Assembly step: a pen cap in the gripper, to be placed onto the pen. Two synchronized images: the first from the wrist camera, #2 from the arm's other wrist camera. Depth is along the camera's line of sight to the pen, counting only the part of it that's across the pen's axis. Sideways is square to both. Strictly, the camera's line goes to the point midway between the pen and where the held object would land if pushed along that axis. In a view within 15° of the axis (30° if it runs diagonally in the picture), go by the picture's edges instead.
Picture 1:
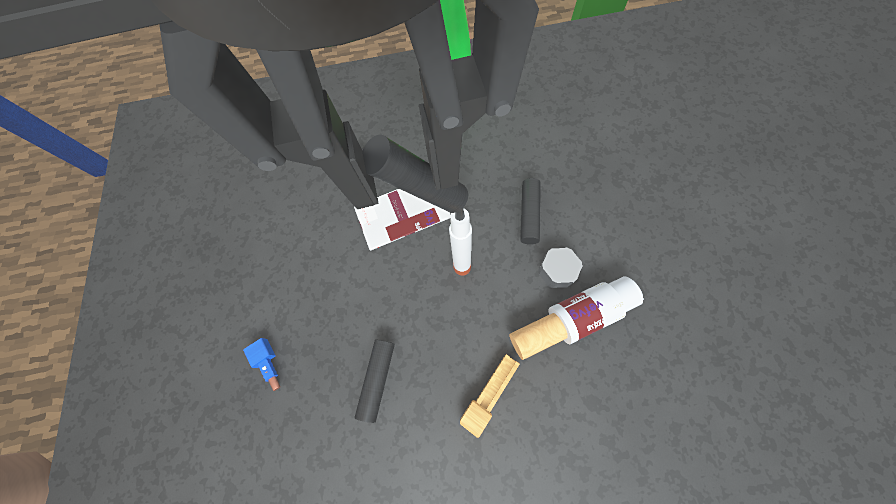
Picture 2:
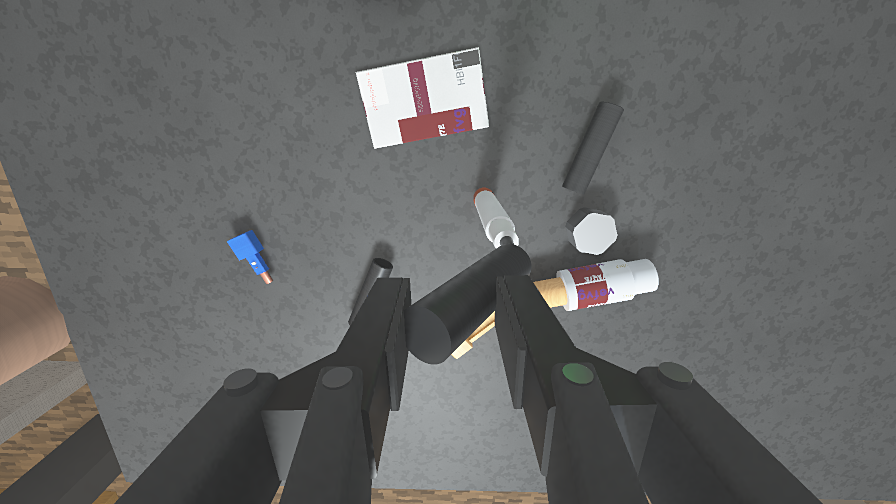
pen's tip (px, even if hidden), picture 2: (511, 251)
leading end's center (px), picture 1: (455, 198)
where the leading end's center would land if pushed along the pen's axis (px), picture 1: (456, 208)
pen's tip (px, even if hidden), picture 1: (459, 206)
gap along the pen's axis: 11 mm
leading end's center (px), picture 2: (511, 263)
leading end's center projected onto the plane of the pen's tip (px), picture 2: (506, 253)
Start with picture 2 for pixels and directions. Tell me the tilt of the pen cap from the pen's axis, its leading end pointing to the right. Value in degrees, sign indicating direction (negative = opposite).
+28
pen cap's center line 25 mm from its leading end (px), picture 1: (422, 180)
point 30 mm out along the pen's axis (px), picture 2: (529, 286)
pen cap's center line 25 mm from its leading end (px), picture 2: (478, 290)
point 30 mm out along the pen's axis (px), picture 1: (457, 173)
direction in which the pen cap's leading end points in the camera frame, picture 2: [0.53, -0.29, 0.80]
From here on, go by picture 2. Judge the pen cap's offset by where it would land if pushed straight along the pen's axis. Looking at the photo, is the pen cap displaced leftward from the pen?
Yes
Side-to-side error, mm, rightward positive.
-2 mm
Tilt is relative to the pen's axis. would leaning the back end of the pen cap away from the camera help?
yes
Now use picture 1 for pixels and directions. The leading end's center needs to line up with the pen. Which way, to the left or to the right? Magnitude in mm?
right, 2 mm
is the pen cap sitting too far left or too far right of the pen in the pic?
too far left
